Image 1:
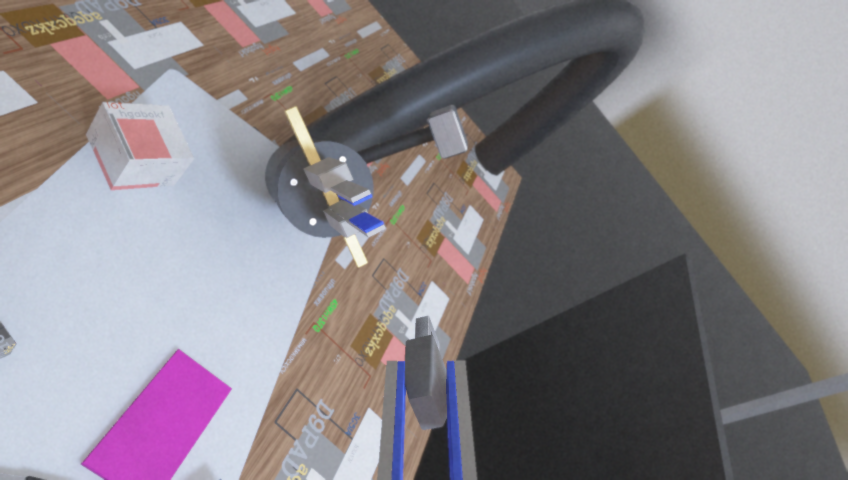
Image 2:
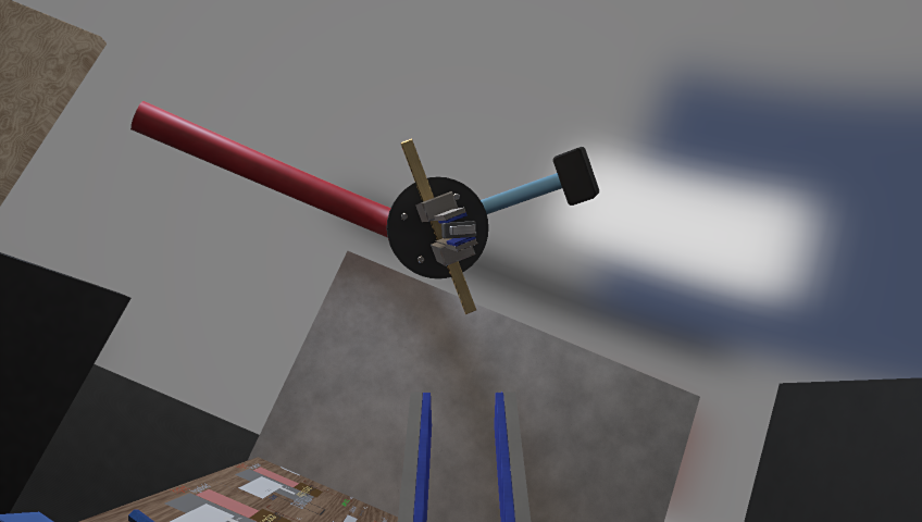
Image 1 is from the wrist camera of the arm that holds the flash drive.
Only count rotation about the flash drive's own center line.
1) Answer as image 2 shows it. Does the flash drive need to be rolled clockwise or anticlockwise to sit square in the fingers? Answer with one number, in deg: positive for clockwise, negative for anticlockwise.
-17
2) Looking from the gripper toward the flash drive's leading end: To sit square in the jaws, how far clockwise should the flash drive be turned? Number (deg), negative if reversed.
17
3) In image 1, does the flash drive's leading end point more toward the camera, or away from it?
away
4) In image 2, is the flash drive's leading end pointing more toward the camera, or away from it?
toward
